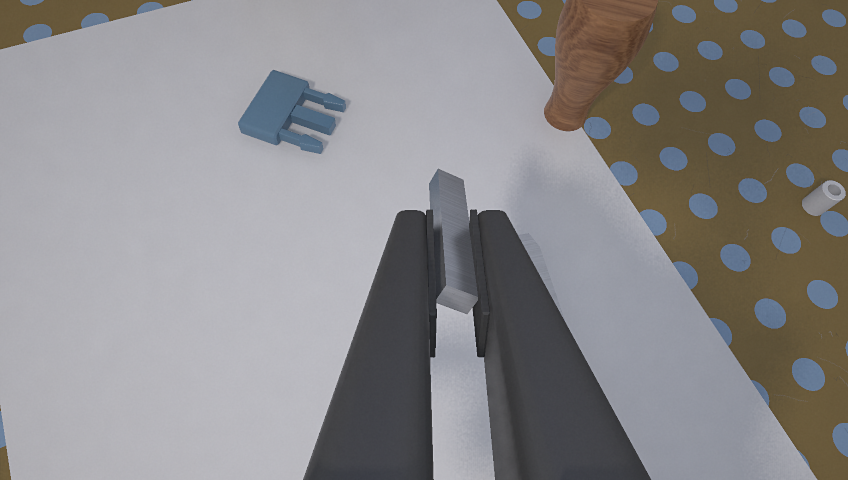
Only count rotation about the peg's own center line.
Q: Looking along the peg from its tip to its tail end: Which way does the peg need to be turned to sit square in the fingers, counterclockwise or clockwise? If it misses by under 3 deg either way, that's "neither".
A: clockwise
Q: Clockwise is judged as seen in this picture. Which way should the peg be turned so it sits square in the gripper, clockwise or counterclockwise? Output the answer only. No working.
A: counterclockwise
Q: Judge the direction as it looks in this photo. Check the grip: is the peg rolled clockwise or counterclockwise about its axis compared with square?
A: clockwise
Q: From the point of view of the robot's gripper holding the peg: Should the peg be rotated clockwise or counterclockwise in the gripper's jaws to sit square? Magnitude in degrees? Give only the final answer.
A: 26 deg counterclockwise
